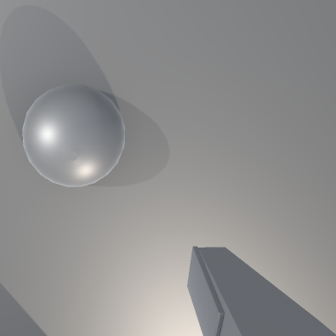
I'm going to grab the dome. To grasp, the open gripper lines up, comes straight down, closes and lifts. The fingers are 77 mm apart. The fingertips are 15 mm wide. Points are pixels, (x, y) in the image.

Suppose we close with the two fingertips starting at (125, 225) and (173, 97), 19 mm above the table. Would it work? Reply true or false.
false
